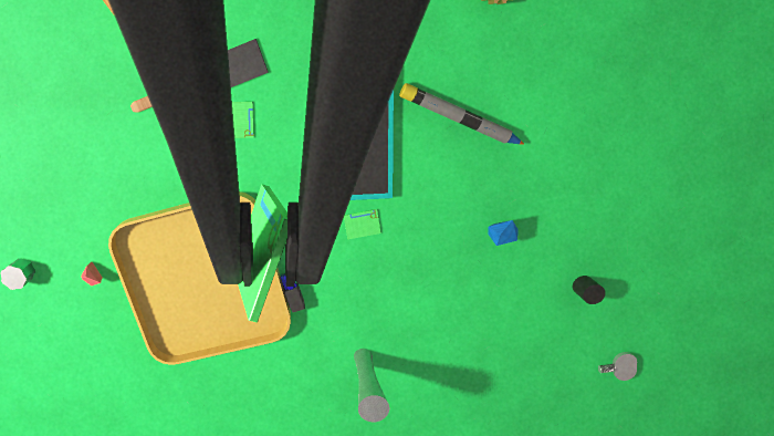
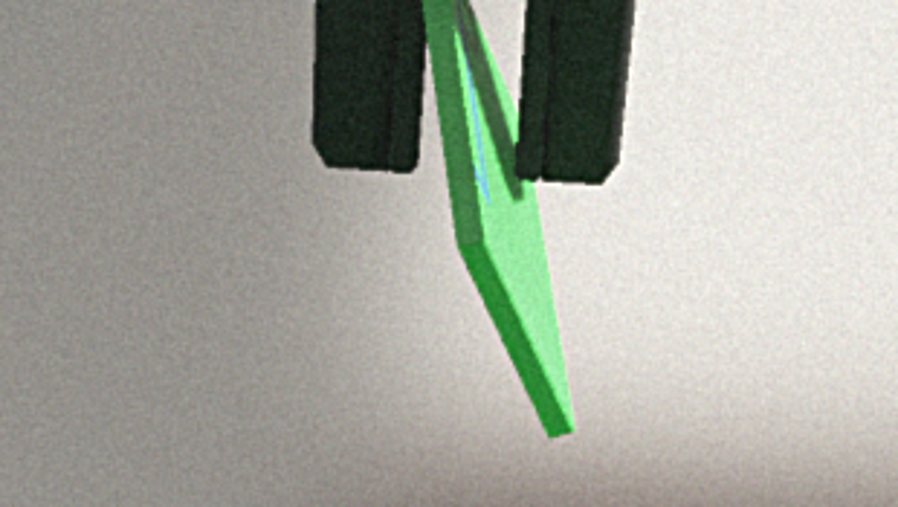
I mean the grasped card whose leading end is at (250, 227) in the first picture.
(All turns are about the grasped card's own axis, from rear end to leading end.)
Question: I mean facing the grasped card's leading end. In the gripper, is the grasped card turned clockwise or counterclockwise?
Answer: counterclockwise

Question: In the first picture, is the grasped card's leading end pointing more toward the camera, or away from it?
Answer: away

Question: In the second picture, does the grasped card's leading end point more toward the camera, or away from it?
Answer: toward

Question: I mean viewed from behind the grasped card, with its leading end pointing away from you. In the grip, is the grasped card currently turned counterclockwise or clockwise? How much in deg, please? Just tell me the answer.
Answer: clockwise, 19 degrees
